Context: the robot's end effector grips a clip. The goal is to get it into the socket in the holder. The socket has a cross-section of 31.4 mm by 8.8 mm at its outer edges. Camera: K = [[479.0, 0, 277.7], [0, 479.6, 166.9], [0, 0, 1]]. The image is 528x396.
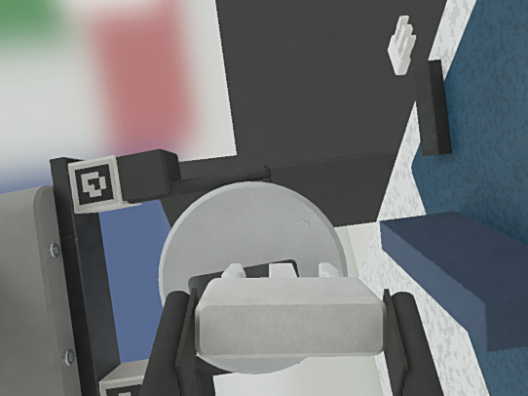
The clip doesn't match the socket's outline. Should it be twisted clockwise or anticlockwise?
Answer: anticlockwise
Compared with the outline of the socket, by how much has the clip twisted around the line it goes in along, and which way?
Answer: Clockwise, 10°.
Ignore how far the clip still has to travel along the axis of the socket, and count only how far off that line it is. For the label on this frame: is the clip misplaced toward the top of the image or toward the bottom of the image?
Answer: Top
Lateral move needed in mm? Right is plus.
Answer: -10.6 mm
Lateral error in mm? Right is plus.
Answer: 10.6 mm
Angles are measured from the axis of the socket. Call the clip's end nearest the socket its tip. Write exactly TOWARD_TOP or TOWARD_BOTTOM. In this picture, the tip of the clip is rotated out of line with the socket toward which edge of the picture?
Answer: TOWARD_TOP
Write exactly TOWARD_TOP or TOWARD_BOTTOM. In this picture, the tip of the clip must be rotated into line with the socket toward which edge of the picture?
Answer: TOWARD_BOTTOM
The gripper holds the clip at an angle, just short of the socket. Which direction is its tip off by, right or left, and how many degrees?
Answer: Left, 5 degrees
